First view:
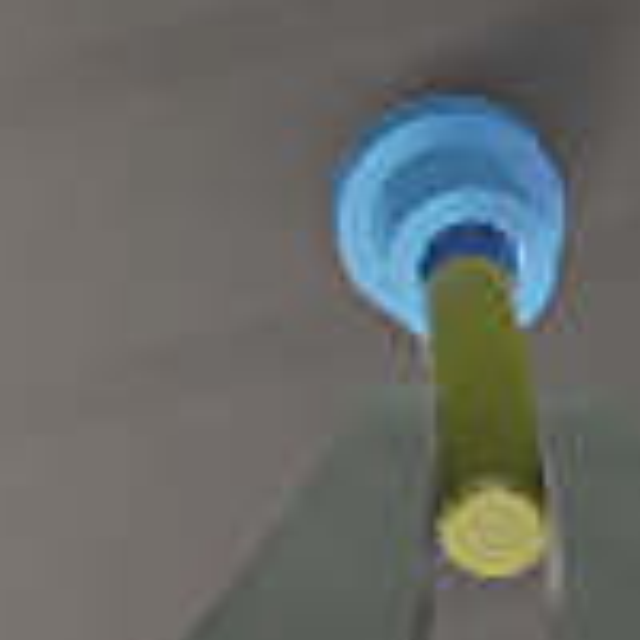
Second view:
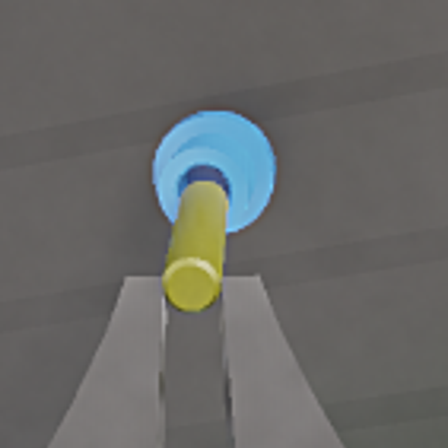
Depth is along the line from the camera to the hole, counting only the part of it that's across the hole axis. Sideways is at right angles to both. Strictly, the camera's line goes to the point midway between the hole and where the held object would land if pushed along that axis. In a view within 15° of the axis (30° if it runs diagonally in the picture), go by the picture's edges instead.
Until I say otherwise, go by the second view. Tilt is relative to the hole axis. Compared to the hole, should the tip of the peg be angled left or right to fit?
Right.

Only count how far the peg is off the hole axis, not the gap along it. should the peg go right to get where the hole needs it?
no

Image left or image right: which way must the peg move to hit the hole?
Image left

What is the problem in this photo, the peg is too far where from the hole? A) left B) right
B
